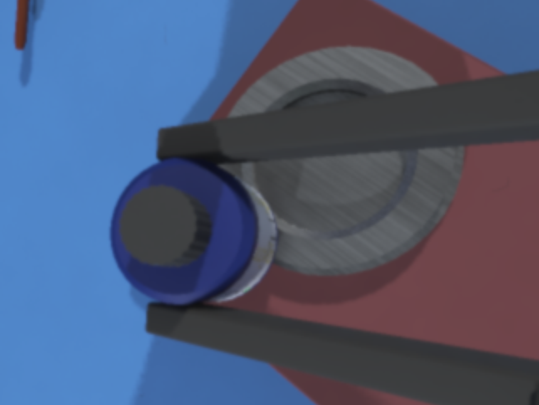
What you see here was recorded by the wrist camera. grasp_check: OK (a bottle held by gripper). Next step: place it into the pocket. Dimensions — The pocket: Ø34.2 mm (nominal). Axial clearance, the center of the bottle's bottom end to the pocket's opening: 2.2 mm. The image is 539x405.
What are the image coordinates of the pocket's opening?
(324, 159)

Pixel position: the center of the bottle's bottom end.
(213, 239)

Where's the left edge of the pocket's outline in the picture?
(250, 164)

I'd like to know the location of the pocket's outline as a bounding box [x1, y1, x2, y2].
[250, 87, 407, 231]

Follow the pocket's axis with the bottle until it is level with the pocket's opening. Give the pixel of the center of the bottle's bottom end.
(215, 239)

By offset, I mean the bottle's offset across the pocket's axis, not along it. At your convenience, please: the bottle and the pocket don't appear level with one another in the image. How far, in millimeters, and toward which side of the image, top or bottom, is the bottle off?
Toward the bottom, 19.0 mm

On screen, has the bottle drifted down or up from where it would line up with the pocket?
Down

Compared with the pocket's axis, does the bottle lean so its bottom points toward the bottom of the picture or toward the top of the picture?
Down

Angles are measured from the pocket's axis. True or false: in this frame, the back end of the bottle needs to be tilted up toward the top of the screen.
False

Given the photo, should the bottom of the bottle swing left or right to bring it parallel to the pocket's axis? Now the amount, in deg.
0°
